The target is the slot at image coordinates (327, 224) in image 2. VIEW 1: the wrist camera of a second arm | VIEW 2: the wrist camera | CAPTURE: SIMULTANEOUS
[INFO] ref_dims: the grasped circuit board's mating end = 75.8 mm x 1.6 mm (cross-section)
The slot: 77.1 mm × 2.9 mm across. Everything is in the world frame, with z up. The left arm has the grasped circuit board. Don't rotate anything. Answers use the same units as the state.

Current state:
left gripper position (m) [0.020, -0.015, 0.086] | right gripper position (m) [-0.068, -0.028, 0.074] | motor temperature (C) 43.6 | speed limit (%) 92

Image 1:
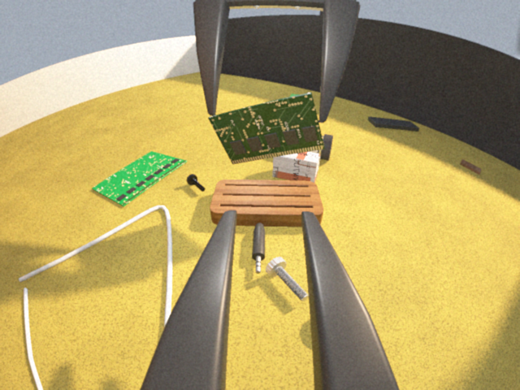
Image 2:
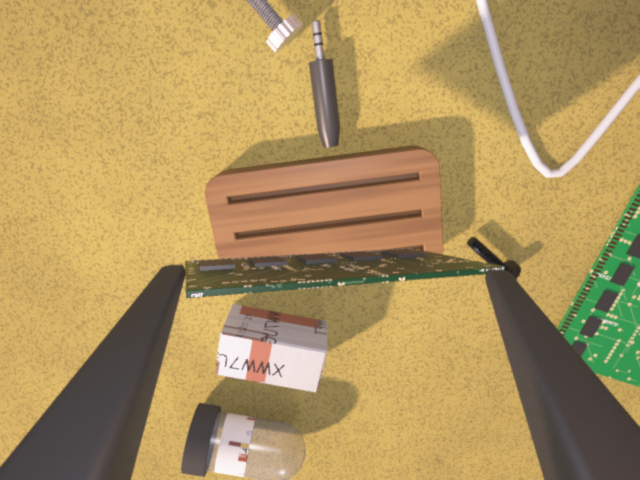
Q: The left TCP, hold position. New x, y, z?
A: [0.020, -0.015, 0.086]
